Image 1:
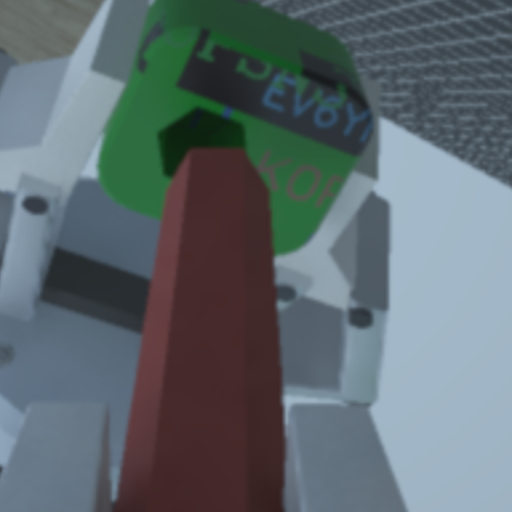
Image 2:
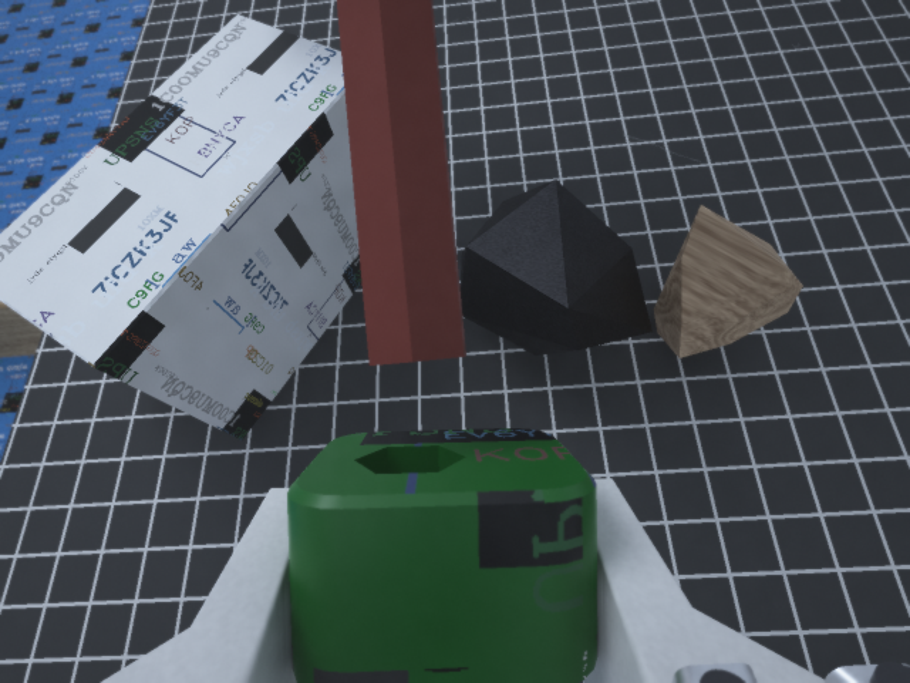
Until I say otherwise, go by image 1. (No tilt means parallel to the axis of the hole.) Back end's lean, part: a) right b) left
b

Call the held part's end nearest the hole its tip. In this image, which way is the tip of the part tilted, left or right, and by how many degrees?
Right, 2.1 degrees

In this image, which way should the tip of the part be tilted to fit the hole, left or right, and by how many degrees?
Left, 2.1 degrees

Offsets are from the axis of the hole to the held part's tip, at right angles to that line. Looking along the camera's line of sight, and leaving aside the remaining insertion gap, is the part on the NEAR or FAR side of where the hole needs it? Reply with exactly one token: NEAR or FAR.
NEAR

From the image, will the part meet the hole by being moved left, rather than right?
Yes

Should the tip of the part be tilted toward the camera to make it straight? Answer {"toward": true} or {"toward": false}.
{"toward": true}

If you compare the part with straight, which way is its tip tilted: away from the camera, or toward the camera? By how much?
Away from the camera, 5.7 degrees

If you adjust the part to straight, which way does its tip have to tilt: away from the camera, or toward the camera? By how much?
Toward the camera, 5.7 degrees
